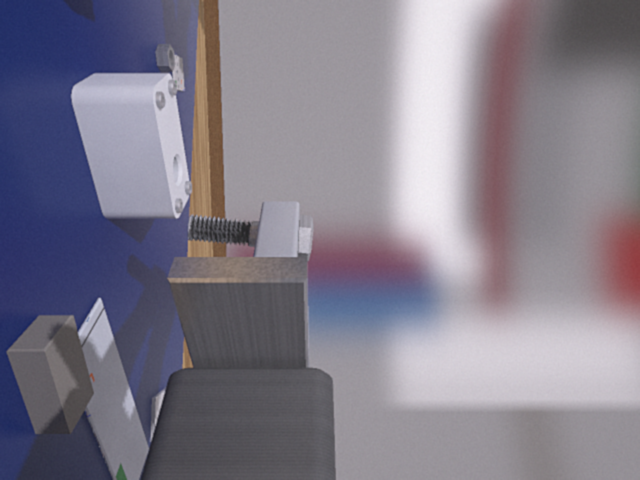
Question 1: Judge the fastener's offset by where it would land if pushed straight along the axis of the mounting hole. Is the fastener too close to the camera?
Yes.
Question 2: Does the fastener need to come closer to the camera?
No.
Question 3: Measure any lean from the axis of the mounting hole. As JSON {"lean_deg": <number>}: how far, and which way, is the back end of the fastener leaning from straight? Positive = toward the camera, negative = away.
{"lean_deg": -4}
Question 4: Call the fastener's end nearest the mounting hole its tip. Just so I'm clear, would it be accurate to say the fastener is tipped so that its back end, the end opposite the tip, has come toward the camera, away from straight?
No
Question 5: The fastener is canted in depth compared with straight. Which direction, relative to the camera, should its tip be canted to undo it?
Away from the camera
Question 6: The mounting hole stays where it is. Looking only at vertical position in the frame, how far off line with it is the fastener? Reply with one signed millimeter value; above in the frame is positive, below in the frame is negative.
-23 mm
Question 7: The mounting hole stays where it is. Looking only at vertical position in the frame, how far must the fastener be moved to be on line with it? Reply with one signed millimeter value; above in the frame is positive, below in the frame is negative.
+23 mm
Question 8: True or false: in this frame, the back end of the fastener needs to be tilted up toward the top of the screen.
True
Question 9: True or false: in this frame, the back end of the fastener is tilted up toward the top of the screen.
False
